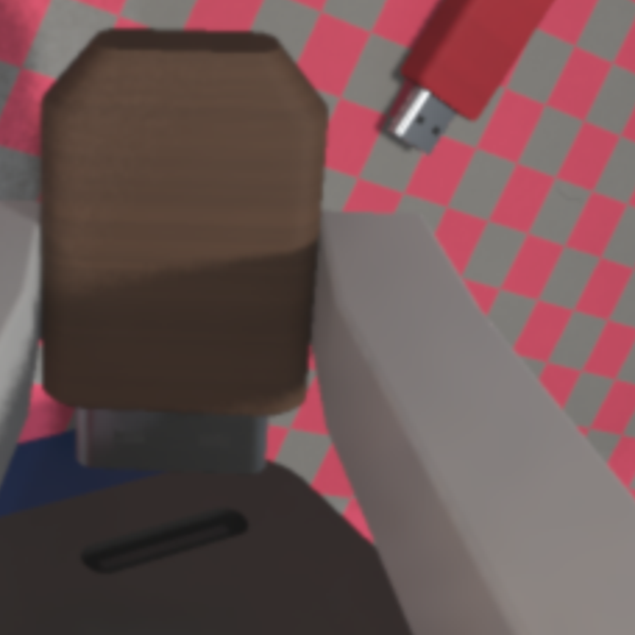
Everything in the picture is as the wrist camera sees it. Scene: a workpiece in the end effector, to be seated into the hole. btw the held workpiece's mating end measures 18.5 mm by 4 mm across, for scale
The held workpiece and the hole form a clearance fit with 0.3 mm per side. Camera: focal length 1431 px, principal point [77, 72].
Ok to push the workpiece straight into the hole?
Not yet. Swing the workpiece's tail end 3.5° right and 2.3° farther from the camera, pivoting on its tip. Twist it 31.2° counterclockwise, as seen from its tail end. Shift the workpiece 0.5 mm right and 1.5 mm farther from the camera. Then slide it straight in.
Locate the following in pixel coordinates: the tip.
[170, 460]
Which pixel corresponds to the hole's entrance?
[166, 539]
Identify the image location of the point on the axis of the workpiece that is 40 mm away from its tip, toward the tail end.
[185, 79]
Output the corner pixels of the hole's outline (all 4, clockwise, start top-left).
[73, 549], [231, 504], [256, 530], [95, 578]
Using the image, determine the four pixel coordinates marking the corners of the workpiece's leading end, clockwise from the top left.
[78, 443], [263, 451], [265, 477], [75, 469]
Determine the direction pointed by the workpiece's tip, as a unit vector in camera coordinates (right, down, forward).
[-0.01, 0.93, 0.37]
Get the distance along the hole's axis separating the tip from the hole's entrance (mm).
10.4 mm
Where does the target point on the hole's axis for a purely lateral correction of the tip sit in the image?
[176, 451]
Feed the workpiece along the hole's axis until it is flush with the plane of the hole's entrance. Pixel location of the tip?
[160, 548]
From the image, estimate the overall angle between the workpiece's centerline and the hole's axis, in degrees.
4.2°
